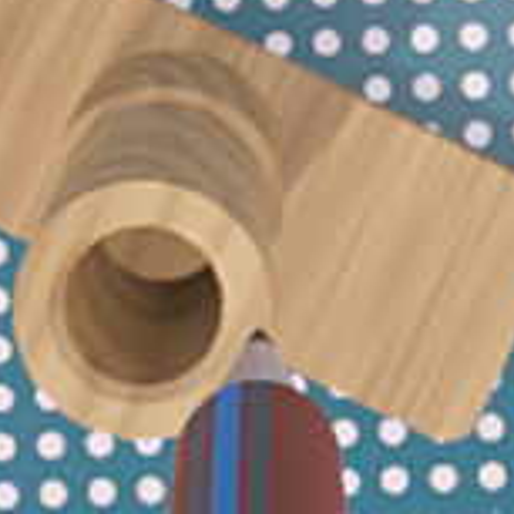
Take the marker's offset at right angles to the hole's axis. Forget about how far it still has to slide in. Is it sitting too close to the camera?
Yes
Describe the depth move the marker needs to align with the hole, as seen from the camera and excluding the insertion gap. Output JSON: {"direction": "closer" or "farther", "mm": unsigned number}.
{"direction": "farther", "mm": 3.0}
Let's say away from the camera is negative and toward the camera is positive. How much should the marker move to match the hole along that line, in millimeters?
-3.0 mm
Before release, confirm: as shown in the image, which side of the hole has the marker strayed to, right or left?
Right
